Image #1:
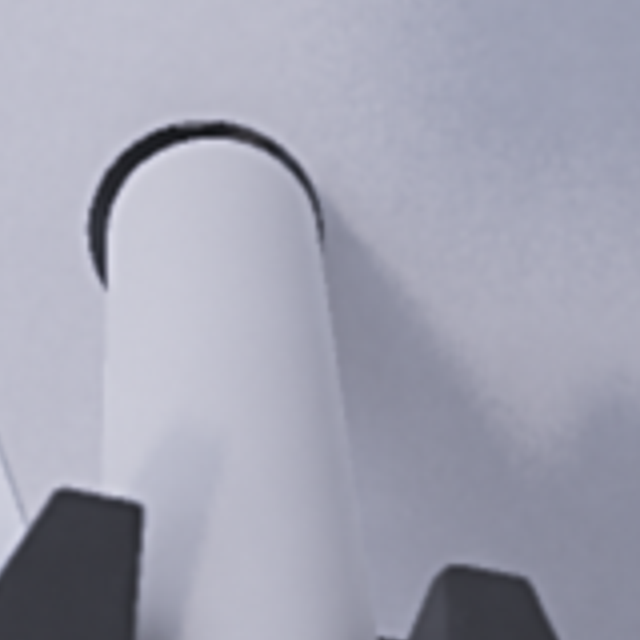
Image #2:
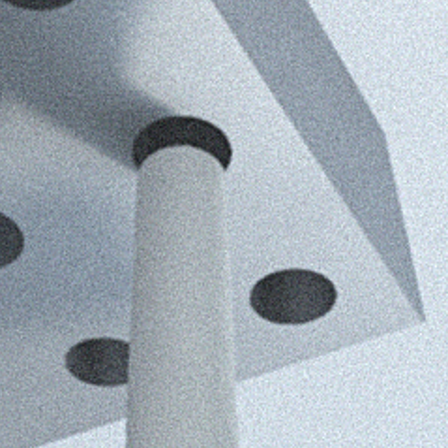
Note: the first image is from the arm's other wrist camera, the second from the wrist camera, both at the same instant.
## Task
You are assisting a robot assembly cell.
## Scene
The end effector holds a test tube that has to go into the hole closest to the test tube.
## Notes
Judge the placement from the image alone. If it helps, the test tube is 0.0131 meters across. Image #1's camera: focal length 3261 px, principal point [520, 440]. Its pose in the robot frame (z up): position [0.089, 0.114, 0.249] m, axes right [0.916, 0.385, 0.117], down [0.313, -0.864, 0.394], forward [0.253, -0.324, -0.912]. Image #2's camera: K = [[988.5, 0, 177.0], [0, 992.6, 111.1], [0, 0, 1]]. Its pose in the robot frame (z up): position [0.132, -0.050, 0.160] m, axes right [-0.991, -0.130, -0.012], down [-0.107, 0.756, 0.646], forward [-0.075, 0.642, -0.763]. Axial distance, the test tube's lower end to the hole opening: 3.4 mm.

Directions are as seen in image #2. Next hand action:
Move the test tube 1.1 mm toward the viewer. Then slide it straight in.
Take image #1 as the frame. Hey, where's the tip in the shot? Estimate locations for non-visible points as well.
[212, 233]
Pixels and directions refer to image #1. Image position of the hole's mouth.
[205, 231]
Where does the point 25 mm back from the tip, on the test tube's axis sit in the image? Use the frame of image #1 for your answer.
[221, 381]
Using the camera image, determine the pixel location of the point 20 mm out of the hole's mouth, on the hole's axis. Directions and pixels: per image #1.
[215, 346]
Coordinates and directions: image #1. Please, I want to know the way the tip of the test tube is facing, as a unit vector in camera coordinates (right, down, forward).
[-0.11, -0.39, 0.92]
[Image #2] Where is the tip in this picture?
[181, 175]
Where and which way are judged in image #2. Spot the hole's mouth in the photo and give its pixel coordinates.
[182, 153]
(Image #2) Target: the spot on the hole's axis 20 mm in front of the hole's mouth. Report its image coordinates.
[180, 254]
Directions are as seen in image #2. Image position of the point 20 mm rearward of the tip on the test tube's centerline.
[181, 279]
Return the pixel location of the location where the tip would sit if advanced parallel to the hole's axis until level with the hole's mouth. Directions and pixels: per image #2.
[181, 159]
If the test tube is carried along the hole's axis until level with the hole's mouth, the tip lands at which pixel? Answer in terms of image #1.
[211, 216]
